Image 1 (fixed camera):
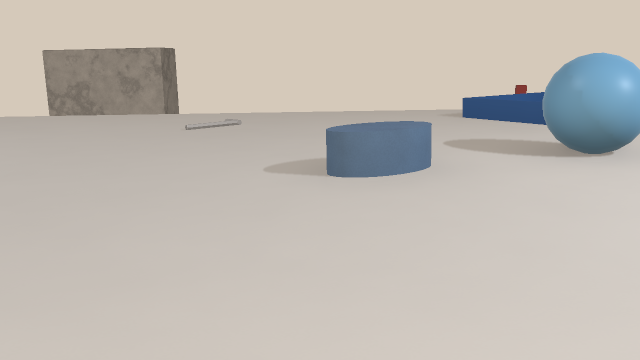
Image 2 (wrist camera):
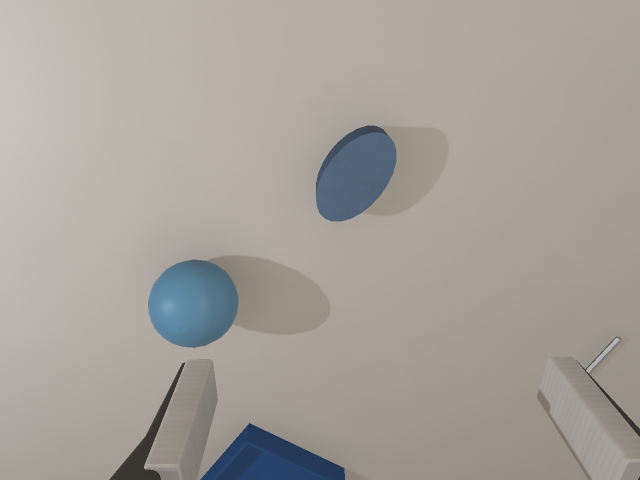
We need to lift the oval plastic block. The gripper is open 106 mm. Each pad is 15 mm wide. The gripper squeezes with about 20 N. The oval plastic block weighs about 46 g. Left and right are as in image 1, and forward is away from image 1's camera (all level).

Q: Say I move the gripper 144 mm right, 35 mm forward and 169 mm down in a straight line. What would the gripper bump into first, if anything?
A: Nothing
